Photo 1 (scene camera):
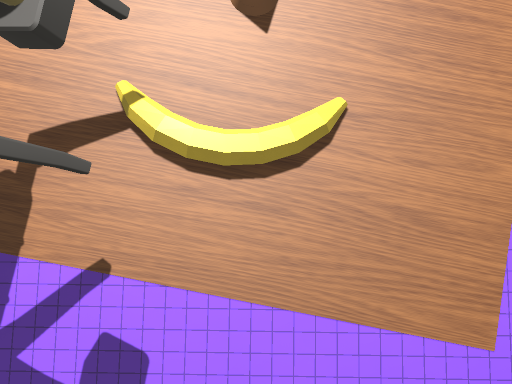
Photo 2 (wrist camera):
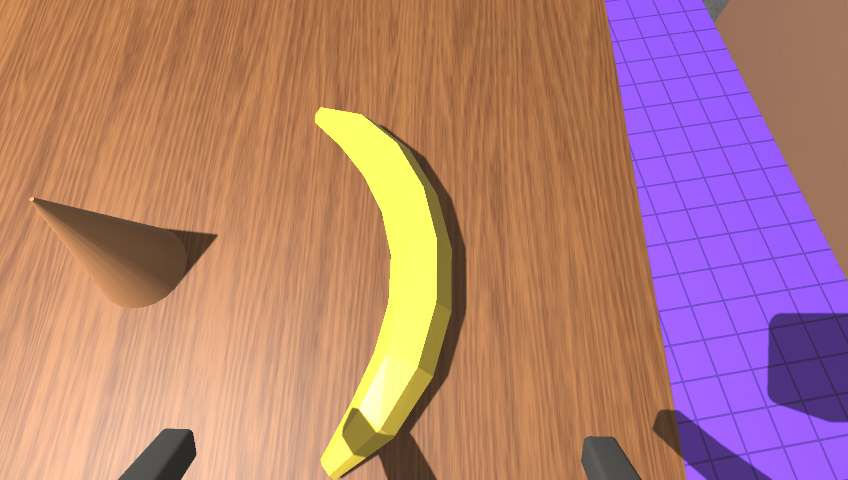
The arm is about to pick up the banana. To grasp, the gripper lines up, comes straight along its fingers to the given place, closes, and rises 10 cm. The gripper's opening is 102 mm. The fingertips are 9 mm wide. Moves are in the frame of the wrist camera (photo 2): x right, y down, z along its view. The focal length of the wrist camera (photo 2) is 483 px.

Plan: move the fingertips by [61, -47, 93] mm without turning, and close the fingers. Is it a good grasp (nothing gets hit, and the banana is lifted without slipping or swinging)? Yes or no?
No

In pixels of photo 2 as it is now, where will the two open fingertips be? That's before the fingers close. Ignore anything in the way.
[424, 255] and [648, 258]

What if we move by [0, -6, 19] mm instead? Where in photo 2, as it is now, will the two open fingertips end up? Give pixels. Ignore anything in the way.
[225, 396] and [561, 402]

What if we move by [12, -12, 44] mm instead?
[288, 357] and [576, 362]
